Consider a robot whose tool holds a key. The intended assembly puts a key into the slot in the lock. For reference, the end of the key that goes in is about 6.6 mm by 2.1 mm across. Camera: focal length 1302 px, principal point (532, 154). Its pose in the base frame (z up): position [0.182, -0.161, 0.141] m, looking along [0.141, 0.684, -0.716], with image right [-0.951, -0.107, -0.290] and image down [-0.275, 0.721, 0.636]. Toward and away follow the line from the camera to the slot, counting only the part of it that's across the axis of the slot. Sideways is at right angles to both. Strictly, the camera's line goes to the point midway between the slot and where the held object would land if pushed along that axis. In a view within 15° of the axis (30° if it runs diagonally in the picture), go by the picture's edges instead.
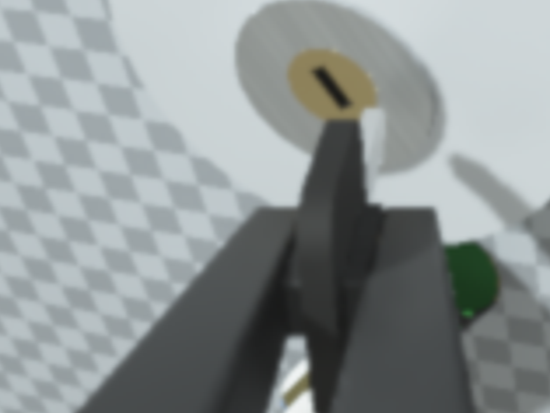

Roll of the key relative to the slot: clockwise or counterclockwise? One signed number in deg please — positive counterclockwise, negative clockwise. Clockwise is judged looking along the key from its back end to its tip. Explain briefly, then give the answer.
Across its tip, its midline runs from (368, 123) to (385, 123)
Matched to the slot, that would run from (370, 127) to (384, 119)
So it's rolled about 30° clockwise
Final answer: -30
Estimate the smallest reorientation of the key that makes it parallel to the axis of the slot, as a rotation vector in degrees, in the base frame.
[-19, 14, 0]
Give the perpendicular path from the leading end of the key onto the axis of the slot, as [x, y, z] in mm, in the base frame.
[8.1, 0.7, 0.0]
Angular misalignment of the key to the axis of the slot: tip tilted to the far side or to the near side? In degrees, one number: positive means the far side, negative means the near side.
23
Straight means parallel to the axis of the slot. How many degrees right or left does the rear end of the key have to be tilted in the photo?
6° left.
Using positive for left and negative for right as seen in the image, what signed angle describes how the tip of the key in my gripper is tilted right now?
6°
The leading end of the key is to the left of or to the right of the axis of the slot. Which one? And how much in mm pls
7.2 mm right
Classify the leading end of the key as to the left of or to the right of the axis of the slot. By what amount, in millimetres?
7.2 mm right
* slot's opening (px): (332, 87)
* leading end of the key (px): (377, 123)
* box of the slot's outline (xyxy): [310, 65, 354, 109]
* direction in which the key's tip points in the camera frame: [0.00, -0.42, 0.91]
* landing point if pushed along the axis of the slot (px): (390, 100)
